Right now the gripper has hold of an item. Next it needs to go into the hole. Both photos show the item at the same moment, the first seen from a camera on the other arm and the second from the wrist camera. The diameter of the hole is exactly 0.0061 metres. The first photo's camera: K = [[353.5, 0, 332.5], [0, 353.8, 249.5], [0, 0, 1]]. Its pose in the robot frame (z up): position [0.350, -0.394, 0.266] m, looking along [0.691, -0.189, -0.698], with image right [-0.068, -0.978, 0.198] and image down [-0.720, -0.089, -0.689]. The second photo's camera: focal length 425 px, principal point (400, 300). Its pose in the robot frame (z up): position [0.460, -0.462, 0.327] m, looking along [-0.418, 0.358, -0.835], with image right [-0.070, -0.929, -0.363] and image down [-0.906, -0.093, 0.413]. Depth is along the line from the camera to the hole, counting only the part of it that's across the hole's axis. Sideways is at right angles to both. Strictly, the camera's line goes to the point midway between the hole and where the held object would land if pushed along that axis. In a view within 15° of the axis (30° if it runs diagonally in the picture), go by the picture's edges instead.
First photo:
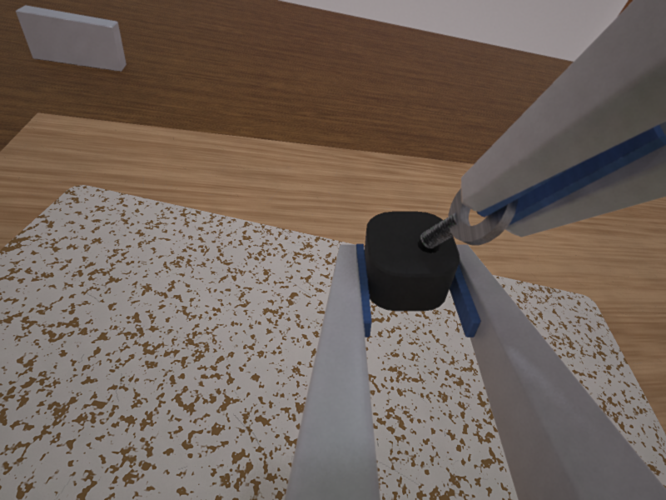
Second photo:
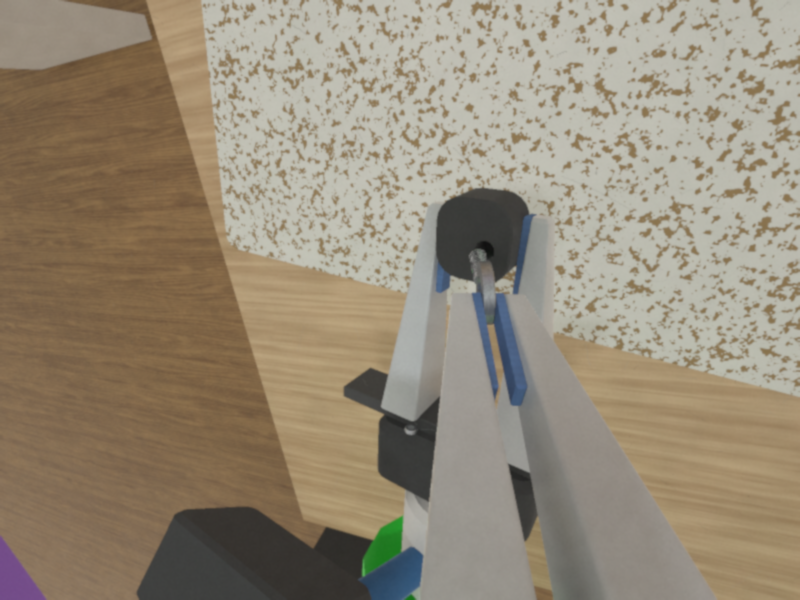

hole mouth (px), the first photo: (428, 244)
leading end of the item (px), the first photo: (427, 240)
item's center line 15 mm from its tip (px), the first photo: (471, 214)
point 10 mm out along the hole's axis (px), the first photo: (436, 217)
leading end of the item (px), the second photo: (477, 255)
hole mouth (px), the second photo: (484, 250)
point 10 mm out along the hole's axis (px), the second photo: (470, 260)
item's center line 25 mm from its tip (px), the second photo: (488, 311)
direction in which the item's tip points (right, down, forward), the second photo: [0.02, -0.65, 0.76]
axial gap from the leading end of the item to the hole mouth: 2.5 mm
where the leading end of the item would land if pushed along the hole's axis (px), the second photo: (480, 253)
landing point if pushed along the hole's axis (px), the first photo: (425, 247)
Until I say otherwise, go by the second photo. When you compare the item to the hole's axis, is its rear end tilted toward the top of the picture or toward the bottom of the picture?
down
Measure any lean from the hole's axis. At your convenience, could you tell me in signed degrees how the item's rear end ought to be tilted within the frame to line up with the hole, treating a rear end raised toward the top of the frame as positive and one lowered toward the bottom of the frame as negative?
+14°
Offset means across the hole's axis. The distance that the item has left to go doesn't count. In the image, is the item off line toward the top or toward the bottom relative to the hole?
Toward the bottom
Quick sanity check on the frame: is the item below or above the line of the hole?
Below
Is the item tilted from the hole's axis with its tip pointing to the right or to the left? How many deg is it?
left, 30°
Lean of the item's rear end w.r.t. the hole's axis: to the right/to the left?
right
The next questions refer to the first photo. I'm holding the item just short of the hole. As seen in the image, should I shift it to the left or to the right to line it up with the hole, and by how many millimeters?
To the right, 0.7 mm
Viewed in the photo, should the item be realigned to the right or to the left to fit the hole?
Right
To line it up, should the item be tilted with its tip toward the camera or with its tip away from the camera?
Tilt it 4° with its tip toward the camera.
